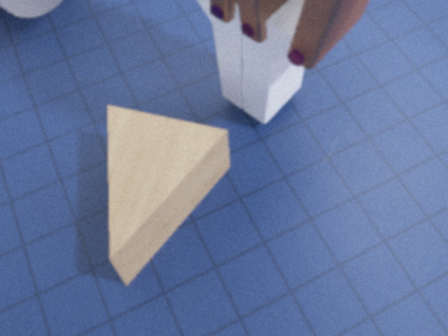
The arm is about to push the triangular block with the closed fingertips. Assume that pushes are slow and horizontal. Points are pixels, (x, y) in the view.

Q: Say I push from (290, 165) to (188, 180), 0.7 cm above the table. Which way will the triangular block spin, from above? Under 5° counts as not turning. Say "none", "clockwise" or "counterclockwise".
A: counterclockwise
